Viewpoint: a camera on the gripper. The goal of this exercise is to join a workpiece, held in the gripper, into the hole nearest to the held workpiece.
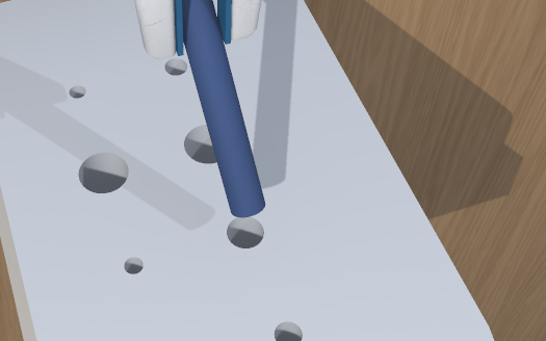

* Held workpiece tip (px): (248, 207)
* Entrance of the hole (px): (245, 232)
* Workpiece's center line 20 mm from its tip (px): (221, 109)
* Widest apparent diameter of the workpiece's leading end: 36 px
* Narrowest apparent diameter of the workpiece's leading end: 18 px
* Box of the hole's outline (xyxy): [226, 216, 263, 248]
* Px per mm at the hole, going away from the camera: 4.6
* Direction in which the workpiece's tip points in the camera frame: [0.23, 0.89, 0.38]
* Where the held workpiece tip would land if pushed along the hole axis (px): (246, 235)
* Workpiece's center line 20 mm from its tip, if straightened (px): (251, 140)
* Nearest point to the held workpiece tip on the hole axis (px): (246, 203)
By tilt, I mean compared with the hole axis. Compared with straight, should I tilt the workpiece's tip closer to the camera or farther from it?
Farther from the camera.
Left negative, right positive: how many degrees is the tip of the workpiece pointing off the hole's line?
16°
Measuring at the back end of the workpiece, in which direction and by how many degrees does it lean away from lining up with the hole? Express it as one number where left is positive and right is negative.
+16°
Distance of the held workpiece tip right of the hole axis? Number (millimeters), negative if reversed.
0
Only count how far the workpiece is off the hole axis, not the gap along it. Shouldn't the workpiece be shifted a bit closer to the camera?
No
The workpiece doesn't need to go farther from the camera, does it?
Yes, it does.
